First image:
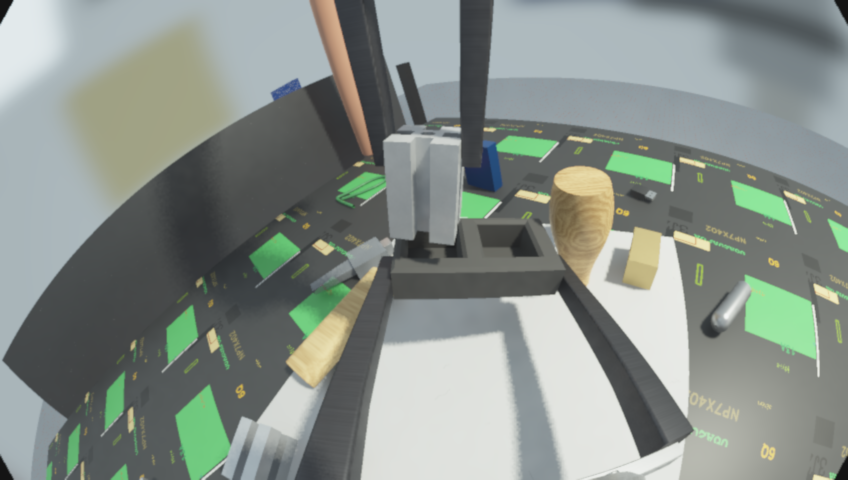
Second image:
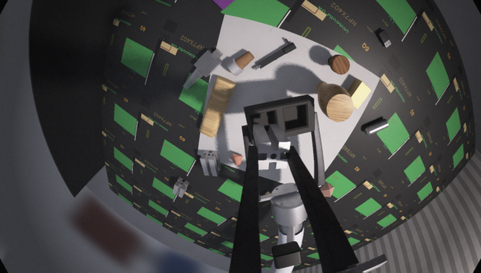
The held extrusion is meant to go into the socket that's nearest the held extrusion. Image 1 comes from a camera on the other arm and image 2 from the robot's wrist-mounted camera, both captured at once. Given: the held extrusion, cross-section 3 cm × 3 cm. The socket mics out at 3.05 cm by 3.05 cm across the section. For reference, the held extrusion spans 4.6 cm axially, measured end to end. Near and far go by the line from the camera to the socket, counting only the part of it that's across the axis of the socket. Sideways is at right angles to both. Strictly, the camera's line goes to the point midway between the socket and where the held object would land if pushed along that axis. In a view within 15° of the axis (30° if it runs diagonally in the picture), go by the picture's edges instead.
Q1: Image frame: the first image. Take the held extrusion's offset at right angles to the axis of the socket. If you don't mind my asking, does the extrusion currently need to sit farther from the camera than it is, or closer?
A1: farther
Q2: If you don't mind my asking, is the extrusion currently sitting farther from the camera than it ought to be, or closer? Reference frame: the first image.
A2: closer
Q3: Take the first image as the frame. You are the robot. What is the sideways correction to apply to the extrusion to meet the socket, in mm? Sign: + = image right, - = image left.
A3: +2.8 mm
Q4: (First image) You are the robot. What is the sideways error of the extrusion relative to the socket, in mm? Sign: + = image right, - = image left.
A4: -2.8 mm
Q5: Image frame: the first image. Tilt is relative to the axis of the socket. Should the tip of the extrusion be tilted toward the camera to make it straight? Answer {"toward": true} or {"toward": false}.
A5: {"toward": false}
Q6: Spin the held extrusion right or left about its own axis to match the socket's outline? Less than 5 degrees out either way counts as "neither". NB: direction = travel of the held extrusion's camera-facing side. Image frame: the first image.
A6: right
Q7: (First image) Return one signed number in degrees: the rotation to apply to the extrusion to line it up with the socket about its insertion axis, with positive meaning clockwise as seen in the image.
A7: -12
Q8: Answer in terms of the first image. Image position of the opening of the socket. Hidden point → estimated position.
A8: [433, 237]
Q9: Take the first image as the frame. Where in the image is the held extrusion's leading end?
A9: [427, 224]
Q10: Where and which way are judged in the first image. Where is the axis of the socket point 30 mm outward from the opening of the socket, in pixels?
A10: [433, 189]
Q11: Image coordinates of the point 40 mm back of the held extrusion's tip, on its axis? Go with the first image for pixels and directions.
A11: [427, 146]
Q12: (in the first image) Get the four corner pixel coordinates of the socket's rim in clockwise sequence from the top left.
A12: [406, 222], [458, 221], [463, 255], [403, 255]
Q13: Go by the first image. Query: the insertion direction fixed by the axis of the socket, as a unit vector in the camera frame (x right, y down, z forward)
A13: [0.01, 0.79, 0.61]
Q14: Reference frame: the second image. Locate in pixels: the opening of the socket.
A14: [264, 124]
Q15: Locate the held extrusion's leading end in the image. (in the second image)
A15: [265, 135]
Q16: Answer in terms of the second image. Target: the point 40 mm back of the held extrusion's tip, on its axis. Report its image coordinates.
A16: [272, 153]
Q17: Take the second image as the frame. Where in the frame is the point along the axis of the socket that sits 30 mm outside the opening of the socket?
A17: [269, 136]
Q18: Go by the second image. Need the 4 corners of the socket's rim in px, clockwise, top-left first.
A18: [250, 116], [274, 110], [277, 132], [254, 137]
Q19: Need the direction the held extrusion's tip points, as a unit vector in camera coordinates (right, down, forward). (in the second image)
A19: [-0.04, -0.43, 0.90]
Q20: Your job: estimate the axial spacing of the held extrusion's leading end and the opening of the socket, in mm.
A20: 14.2 mm
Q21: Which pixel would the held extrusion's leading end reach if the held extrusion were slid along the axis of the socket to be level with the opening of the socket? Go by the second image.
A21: [263, 130]
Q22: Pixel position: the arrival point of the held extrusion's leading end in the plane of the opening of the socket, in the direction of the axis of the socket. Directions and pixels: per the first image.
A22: [427, 246]
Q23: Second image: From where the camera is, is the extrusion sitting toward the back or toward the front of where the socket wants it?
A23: back
